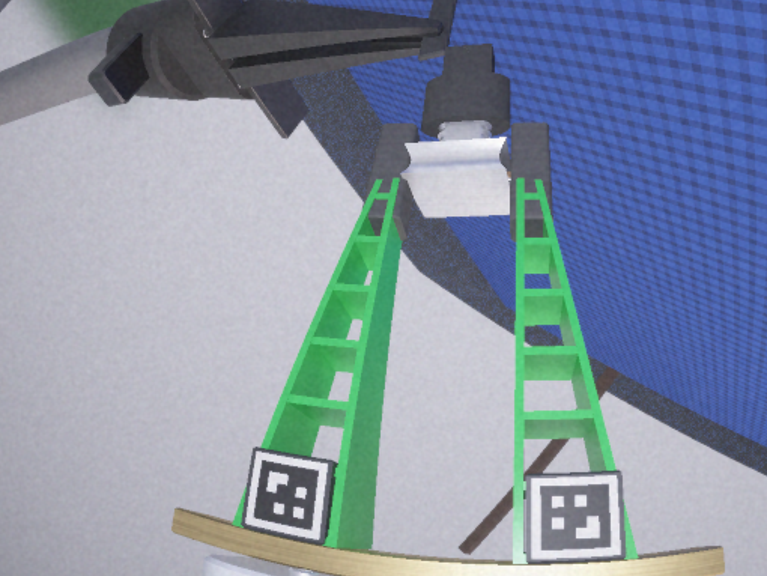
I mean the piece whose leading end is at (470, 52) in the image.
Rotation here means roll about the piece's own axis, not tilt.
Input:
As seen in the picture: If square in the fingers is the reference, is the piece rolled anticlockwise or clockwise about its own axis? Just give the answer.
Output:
anticlockwise
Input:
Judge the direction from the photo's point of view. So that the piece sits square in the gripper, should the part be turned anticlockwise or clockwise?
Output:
clockwise
